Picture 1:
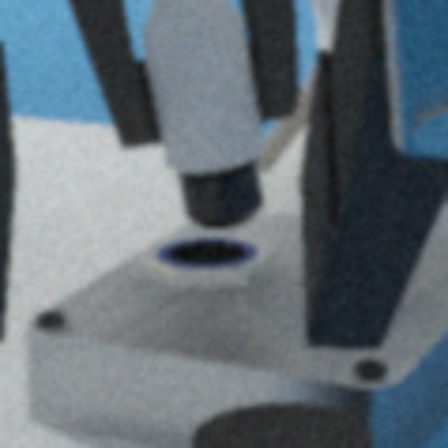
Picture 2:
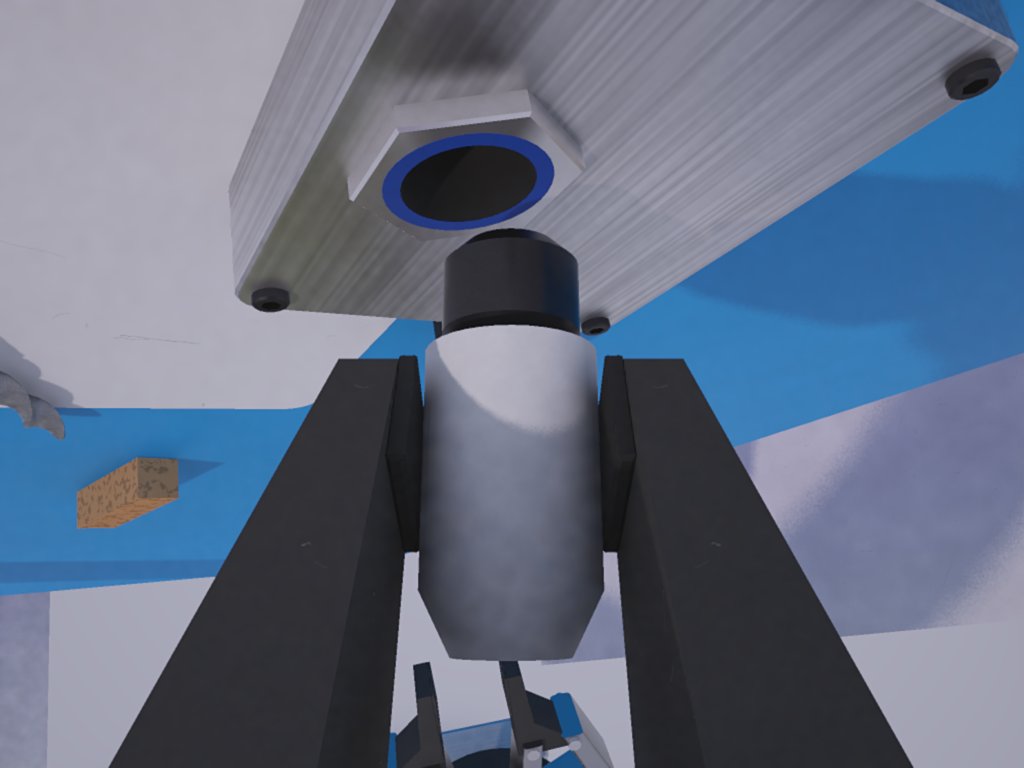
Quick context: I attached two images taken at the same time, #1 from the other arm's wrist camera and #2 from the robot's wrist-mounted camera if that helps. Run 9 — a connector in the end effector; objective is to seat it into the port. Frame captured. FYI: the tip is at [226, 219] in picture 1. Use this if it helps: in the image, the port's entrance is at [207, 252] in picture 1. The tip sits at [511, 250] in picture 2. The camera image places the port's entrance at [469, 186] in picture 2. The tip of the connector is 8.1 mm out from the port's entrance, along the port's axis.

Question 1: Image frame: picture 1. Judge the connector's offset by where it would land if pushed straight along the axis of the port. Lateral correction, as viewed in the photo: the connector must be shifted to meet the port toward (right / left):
Left
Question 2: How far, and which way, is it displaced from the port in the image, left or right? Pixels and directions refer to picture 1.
4 mm right
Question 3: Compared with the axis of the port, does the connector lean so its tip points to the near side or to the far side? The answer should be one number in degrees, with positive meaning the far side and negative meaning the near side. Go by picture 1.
1
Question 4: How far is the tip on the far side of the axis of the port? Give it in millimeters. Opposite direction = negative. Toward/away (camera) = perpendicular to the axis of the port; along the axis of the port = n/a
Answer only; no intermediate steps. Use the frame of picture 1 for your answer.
-3
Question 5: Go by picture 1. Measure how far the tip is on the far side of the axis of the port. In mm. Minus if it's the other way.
-3
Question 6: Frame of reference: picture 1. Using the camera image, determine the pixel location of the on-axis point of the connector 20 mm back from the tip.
[210, 128]
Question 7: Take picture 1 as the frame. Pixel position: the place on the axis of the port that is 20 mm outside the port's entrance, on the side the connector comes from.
[205, 162]
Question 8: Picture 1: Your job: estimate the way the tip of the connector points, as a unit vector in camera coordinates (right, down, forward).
[0.18, 0.93, 0.32]
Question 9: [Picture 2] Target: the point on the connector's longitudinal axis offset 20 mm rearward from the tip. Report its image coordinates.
[511, 403]
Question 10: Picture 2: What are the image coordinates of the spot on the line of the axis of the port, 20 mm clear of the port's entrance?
[492, 334]
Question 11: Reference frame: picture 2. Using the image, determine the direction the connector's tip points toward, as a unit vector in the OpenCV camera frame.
[0.00, -0.96, 0.28]
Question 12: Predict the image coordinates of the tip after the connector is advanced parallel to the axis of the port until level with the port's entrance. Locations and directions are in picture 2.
[501, 194]
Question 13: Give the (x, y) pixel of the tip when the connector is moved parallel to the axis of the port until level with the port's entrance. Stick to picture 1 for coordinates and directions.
[227, 256]
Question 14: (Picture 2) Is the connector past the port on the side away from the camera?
Yes
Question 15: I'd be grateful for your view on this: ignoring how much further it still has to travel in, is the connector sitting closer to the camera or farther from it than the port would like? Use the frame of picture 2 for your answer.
farther
